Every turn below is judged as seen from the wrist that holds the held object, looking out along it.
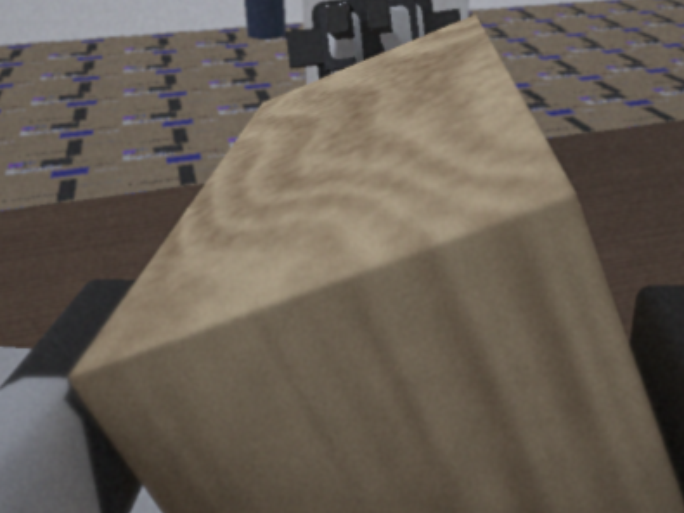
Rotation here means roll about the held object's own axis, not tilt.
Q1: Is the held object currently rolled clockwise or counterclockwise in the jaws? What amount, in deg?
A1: 23° counterclockwise

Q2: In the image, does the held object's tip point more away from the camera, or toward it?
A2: away

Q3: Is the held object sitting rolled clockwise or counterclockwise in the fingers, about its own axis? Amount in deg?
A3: 23° counterclockwise
